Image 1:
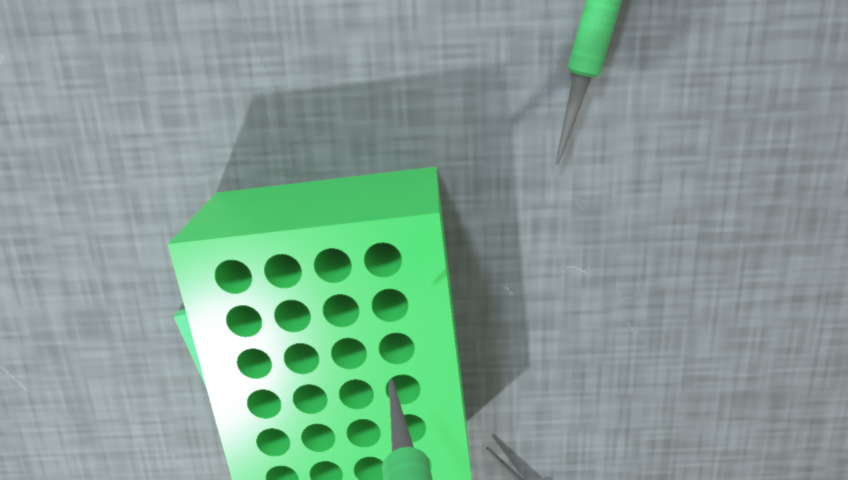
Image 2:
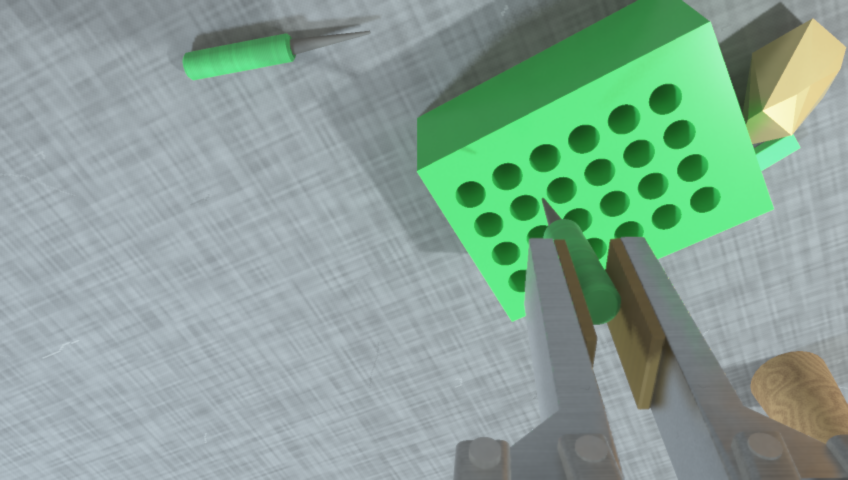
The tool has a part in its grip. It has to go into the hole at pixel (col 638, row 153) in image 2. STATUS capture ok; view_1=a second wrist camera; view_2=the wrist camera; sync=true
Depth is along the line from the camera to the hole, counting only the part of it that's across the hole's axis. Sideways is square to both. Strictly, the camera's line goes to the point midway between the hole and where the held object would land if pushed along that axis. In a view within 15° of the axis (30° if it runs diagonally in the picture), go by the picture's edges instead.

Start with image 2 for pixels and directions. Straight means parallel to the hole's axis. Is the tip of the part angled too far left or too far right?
Too far left
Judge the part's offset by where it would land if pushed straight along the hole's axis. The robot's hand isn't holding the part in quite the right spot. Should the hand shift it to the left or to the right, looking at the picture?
It should shift it to the right.
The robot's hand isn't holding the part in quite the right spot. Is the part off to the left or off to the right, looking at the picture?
It's off to the left.
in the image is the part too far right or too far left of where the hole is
too far left
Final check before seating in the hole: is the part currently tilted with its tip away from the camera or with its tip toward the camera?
It is tilted with its tip 8° away from the camera.
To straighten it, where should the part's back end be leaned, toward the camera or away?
It should be leaned away from the camera.
